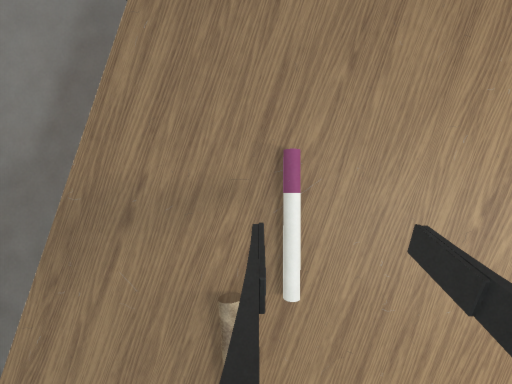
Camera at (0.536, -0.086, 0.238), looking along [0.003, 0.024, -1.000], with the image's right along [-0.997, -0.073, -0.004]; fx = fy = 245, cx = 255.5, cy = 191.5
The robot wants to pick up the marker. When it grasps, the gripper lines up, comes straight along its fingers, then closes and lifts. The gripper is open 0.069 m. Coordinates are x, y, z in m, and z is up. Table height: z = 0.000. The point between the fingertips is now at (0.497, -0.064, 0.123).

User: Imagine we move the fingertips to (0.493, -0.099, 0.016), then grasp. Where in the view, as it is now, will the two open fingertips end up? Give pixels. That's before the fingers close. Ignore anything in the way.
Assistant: (267, 174) and (344, 174)

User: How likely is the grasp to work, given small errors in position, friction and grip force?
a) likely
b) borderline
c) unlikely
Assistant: c
